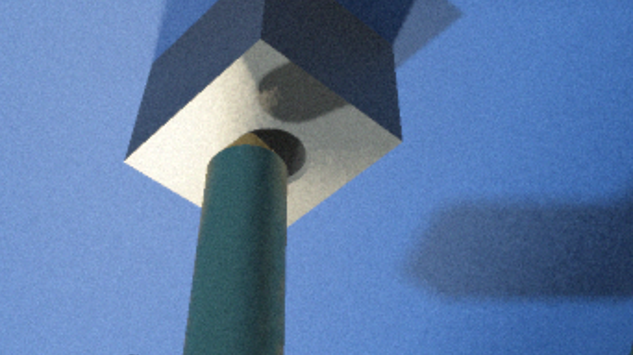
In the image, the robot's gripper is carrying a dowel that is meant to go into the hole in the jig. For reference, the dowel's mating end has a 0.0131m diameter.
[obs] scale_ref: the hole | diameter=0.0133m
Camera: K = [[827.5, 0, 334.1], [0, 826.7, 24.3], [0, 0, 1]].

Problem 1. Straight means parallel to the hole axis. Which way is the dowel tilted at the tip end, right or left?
Left

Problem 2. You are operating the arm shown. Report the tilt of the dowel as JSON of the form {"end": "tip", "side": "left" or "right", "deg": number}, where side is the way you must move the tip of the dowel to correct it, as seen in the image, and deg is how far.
{"end": "tip", "side": "right", "deg": 2}

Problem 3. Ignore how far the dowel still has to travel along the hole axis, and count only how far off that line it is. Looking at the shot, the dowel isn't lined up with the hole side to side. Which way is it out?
Left

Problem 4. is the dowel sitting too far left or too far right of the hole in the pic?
too far left

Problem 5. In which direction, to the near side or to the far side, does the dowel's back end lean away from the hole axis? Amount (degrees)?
0 deg

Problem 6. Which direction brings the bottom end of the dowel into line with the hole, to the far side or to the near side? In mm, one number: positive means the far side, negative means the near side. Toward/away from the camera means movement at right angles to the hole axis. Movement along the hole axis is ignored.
11
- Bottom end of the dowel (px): (249, 140)
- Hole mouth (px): (270, 158)
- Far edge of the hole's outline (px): (267, 183)
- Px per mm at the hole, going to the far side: 3.9
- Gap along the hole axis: 7 mm
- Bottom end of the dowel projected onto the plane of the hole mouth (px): (252, 112)
